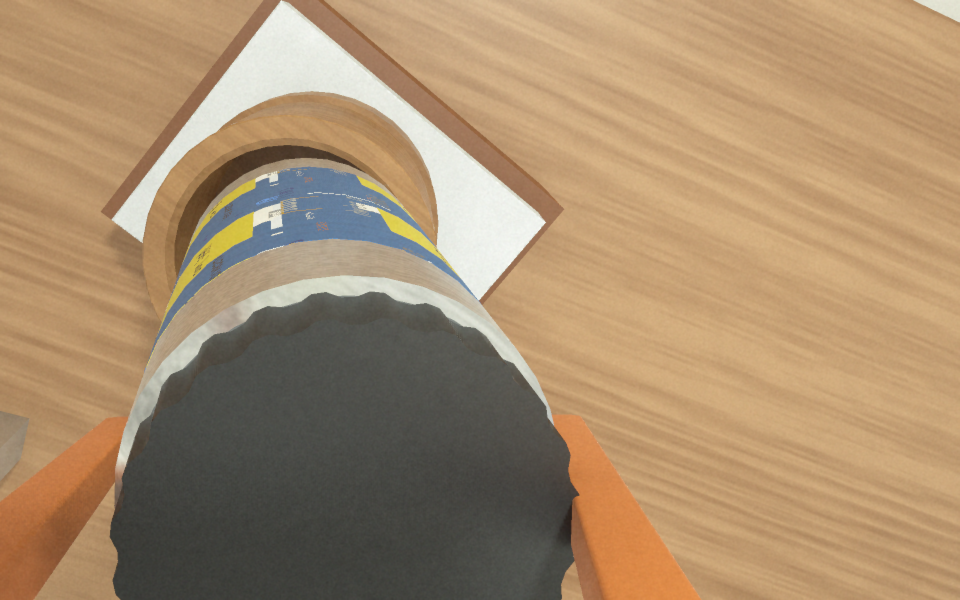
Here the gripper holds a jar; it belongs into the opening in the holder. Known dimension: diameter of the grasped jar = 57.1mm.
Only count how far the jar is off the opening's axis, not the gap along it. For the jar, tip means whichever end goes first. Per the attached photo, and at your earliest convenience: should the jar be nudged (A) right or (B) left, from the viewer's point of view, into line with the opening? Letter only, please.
B

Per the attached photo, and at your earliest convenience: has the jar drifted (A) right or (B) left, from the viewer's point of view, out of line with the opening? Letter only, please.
A

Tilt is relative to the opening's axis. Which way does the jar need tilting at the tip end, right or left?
Right

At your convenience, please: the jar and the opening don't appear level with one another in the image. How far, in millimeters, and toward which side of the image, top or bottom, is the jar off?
Toward the top, 1.7 mm
